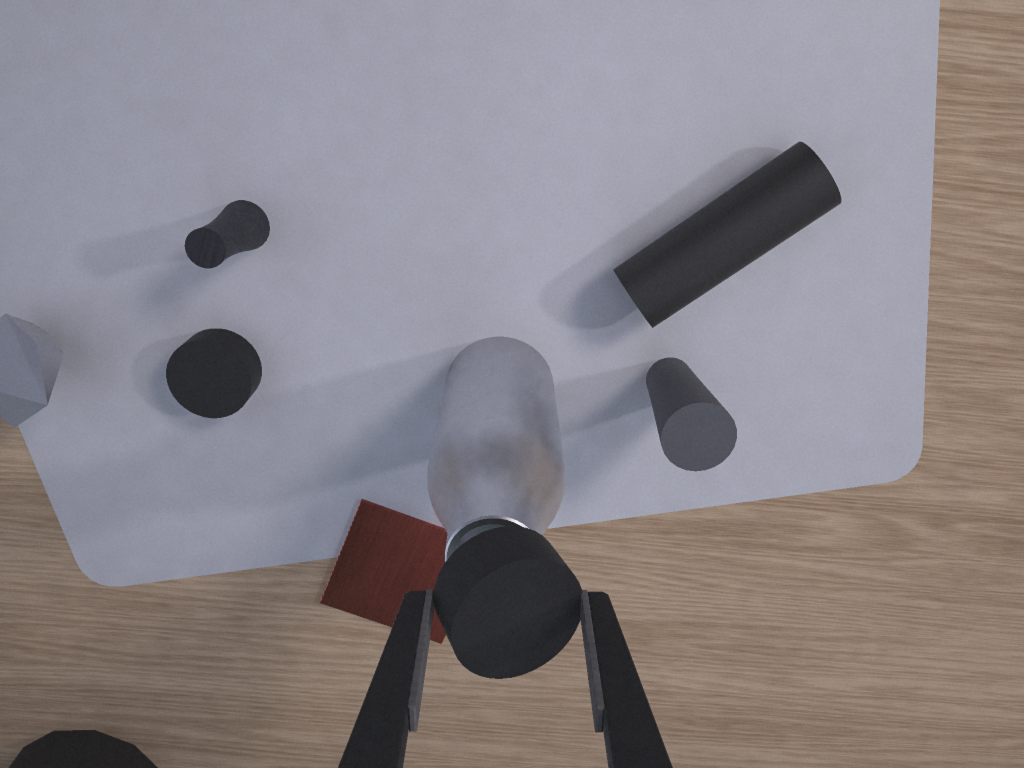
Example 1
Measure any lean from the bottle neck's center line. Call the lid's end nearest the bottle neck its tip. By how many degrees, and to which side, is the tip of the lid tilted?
21.2° to the left
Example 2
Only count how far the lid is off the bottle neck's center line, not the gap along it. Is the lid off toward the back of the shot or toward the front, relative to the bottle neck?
Toward the front
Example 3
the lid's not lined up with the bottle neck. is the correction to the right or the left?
to the left
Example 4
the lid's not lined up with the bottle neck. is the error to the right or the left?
to the right
